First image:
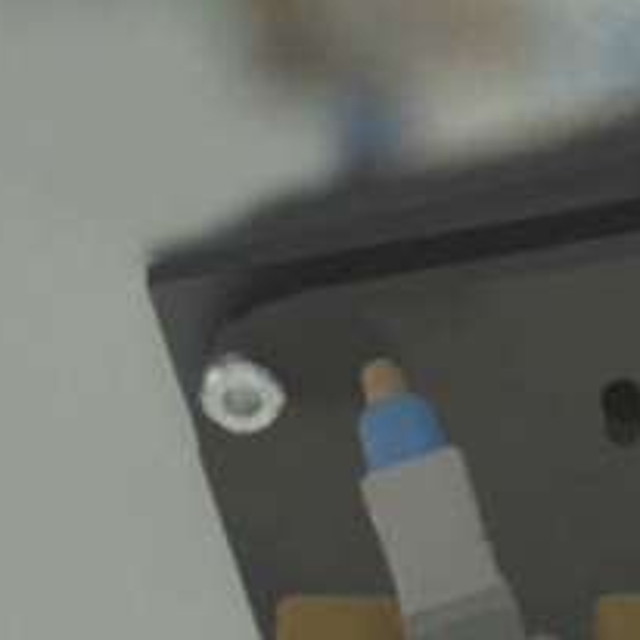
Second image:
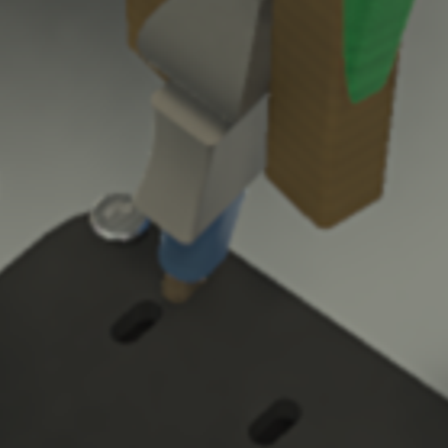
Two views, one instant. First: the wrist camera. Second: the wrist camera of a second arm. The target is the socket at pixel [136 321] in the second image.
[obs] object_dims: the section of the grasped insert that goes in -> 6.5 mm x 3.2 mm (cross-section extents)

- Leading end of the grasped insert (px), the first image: (385, 391)
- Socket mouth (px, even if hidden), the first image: (391, 451)
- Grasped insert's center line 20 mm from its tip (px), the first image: (434, 538)
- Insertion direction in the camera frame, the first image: [0.00, -0.72, 0.69]
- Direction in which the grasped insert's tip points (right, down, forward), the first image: [-0.18, -0.69, 0.70]
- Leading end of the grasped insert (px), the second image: (185, 281)
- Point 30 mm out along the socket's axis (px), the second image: (127, 133)
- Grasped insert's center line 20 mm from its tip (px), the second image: (211, 179)
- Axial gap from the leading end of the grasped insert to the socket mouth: 0.1 cm
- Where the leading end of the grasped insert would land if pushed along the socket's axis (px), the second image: (186, 288)
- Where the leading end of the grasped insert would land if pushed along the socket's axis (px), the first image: (386, 381)
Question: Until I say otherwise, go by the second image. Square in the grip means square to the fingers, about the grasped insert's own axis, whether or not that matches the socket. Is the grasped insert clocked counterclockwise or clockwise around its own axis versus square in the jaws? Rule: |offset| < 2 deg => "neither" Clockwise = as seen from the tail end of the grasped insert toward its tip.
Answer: Counterclockwise
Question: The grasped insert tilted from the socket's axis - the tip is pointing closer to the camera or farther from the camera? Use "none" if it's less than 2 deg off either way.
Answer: Farther
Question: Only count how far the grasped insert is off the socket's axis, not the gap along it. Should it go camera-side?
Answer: Yes.
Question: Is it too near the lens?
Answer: No
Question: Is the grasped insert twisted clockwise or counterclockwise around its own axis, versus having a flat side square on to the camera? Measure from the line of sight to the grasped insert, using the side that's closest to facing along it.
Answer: Clockwise
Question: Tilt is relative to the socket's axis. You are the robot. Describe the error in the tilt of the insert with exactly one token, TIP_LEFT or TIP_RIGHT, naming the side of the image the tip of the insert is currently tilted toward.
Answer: TIP_LEFT
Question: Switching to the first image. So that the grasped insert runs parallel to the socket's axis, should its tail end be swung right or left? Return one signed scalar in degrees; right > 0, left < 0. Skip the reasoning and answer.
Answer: -10
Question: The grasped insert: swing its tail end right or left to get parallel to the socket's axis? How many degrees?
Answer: 10 deg left
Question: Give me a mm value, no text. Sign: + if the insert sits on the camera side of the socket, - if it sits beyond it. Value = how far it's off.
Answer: 7
